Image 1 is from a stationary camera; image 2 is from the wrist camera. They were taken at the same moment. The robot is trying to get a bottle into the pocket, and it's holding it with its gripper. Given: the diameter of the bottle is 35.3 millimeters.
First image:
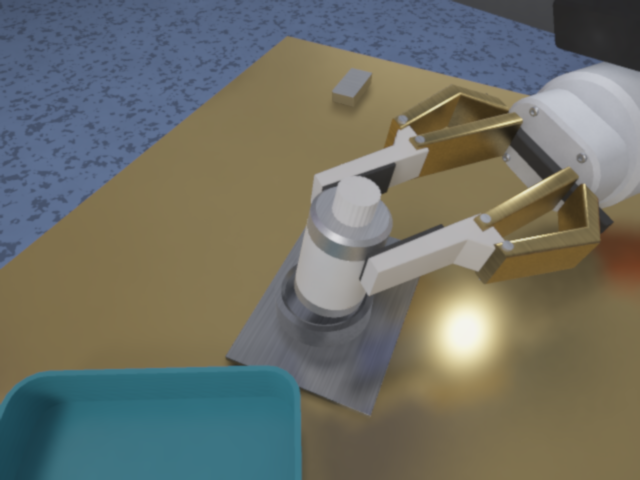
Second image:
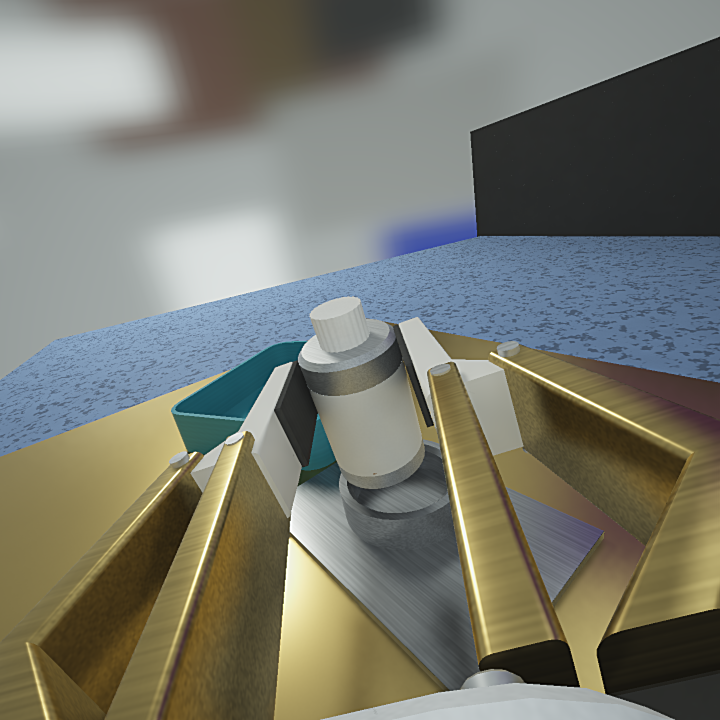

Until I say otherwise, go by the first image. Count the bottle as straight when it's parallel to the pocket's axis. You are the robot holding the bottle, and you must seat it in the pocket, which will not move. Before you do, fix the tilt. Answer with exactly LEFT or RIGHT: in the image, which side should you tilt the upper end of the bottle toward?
LEFT
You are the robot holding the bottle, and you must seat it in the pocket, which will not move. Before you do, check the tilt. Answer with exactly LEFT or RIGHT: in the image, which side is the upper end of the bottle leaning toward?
RIGHT
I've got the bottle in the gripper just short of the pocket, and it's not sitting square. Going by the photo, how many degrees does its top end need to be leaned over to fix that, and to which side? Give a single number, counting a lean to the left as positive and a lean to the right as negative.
8.4°
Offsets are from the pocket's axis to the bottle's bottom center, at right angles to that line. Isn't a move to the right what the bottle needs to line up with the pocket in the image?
No
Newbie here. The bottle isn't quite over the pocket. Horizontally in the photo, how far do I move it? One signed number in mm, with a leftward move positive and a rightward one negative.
+2 mm
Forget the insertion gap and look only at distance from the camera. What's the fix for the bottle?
Move it away from the camera.
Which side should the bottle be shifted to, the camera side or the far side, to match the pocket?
The far side, 6 mm.
